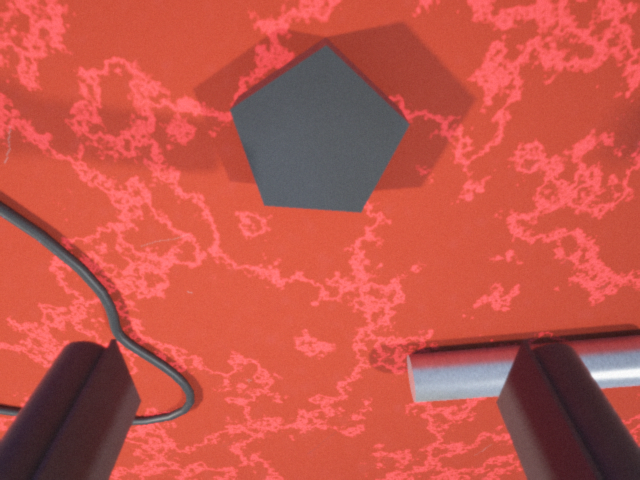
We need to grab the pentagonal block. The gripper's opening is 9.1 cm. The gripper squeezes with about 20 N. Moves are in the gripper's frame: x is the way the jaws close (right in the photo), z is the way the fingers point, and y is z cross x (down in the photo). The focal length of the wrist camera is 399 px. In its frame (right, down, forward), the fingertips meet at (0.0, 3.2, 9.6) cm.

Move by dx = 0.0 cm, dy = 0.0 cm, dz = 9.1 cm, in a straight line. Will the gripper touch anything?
No

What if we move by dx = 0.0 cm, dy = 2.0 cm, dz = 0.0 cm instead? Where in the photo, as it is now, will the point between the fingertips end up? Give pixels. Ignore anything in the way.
(318, 419)

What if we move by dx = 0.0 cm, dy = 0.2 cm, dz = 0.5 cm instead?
(319, 363)
